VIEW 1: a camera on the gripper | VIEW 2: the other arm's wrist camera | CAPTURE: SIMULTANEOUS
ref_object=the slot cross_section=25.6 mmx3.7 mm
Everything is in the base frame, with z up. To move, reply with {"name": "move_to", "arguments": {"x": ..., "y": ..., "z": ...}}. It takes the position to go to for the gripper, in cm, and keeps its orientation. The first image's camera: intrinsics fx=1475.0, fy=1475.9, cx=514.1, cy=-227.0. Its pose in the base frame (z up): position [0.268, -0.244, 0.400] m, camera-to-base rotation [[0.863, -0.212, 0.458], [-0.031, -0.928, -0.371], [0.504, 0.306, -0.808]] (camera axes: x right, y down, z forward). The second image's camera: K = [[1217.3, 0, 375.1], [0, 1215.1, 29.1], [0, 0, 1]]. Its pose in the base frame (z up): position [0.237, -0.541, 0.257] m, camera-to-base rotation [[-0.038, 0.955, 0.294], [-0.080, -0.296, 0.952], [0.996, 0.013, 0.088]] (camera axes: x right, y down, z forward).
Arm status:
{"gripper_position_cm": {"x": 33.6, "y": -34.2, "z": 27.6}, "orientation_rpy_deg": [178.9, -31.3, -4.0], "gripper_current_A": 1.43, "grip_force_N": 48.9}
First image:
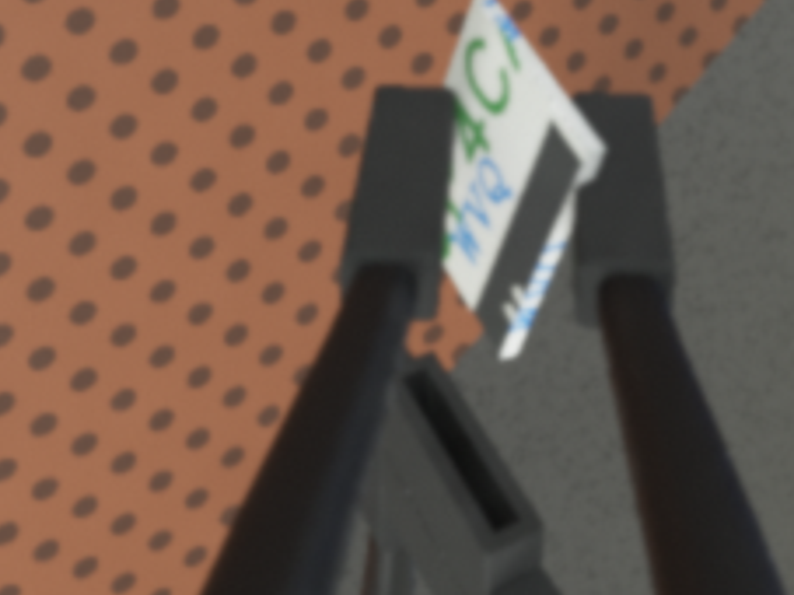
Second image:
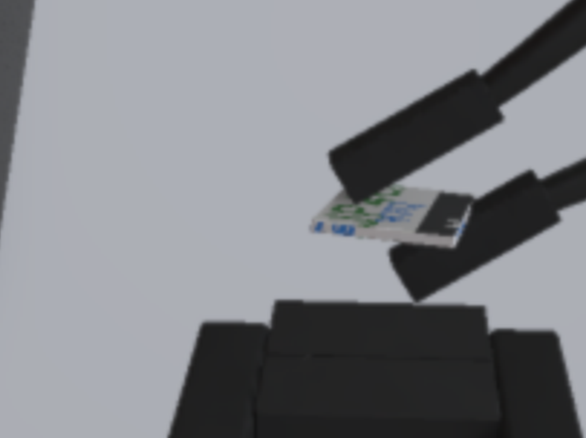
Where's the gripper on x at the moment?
33.6 cm
